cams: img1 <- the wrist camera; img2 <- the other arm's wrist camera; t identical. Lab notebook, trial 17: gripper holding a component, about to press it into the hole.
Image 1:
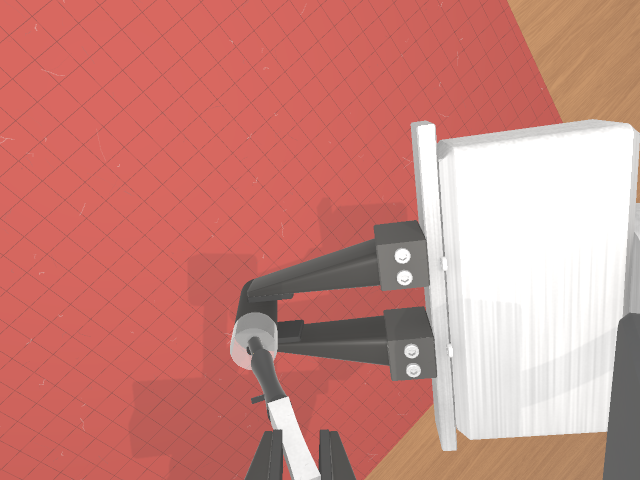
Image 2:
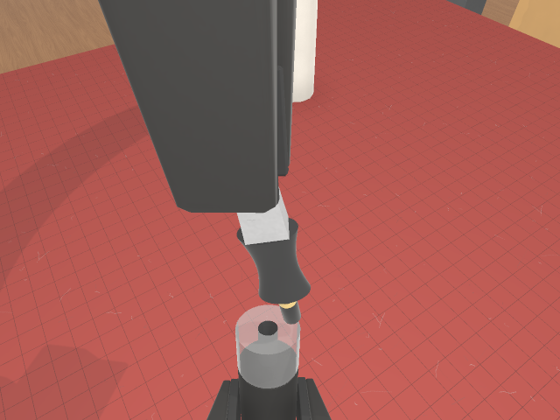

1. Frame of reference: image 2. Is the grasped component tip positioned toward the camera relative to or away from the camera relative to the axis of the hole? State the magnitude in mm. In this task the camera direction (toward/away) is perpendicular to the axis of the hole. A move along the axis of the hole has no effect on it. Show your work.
Image 2: tip at (292, 316), hole at (267, 327)
Image 1: tip at (254, 341), hole at (253, 349)
Let g be the gap along the axis, d the offset away from image 2's camera, and s the offset to the right in image 2
s ≈ 5.7 mm
In image 2 it looks 2.5 mm out along the axis: 0.68 g + 0.73 d - 0.03 s = 2.5
In image 1 it looks -0.1 mm across the axis (right is positive): -0.97 d - 0.23 s = -0.1
Solving: g = 5.3 mm, d = -1.2 mm
Final answer: 1.2 mm toward
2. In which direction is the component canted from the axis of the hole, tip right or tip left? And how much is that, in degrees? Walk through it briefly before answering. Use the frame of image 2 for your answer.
Tip at (292, 316)
30 mm back along its center line: (267, 232)
If it were straight, that would be at (296, 205)
The difference has a component of 28.0 px left
At about 5.29 px/mm, that's 28.0 / 5.29 = 5.3 mm
Its rear end leans asin(5.3 / 30) = 10° that way, so its tip points right
Final answer: 10° right
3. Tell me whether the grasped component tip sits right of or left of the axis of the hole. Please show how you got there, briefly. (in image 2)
Tip at (292, 316), hole at (267, 327)
Gap along the axis ≈ 5.2 mm
Pushed straight in, it lands at (291, 332)
Its miss has a component of 23.7 px right
Scale that way ≈ 4.13 px/mm
Offset = 23.7 / 4.13 = 5.7 mm
Final answer: Right
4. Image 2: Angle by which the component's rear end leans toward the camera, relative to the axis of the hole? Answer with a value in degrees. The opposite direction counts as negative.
+15
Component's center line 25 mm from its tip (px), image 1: (274, 396)
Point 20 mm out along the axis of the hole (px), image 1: (250, 384)
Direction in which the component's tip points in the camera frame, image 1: [-0.35, -0.41, 0.84]
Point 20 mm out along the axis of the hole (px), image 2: (267, 262)
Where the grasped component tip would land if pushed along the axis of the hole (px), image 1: (254, 333)
